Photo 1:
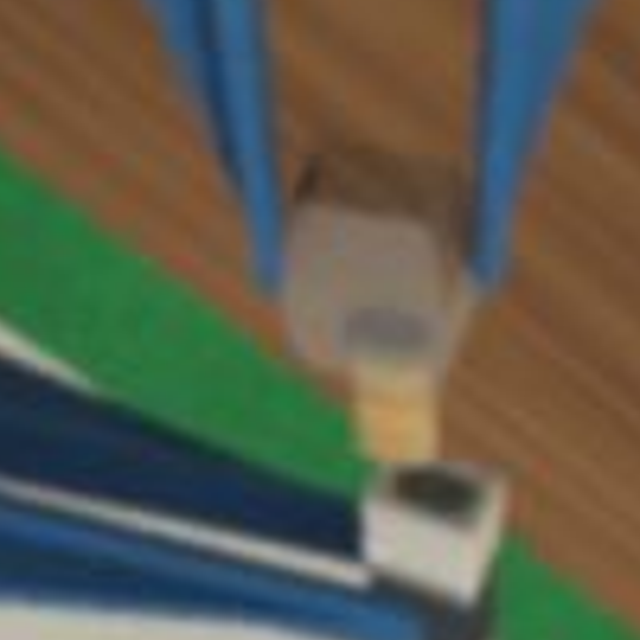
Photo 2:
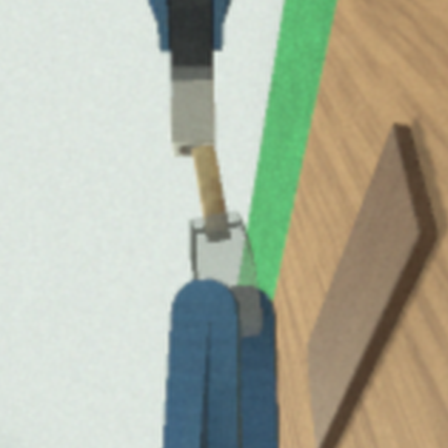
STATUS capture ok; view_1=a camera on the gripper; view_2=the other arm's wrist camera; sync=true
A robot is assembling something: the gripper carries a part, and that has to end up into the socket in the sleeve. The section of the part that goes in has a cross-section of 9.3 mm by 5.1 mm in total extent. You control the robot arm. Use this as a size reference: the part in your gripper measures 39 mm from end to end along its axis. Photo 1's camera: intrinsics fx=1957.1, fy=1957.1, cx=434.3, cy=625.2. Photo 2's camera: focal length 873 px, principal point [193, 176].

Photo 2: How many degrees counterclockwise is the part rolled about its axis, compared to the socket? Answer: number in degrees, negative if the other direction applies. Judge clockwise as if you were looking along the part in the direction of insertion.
4

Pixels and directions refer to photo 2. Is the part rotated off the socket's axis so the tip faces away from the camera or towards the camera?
away

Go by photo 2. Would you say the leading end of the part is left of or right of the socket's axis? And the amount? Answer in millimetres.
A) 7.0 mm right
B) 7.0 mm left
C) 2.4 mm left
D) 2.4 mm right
D

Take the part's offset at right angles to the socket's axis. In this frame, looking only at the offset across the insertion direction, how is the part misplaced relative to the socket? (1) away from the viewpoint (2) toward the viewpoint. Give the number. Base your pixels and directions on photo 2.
2

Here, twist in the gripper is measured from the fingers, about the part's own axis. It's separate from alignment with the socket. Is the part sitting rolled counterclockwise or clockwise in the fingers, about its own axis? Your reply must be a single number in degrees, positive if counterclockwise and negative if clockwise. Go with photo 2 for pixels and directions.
-20
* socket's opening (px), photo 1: [432, 485]
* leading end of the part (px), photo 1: [396, 445]
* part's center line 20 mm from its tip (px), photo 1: [385, 319]
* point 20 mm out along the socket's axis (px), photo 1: [432, 388]
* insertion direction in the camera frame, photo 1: [0.00, 0.44, 0.90]
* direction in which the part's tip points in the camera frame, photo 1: [0.04, 0.58, 0.81]
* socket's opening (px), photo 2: [193, 150]
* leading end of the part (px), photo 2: [204, 152]
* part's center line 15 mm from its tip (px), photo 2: [215, 219]
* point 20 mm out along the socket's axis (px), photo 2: [195, 240]
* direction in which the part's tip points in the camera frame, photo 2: [-0.16, -0.94, 0.31]
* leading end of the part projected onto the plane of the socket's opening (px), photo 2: [204, 143]
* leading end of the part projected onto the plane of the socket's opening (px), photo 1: [396, 453]
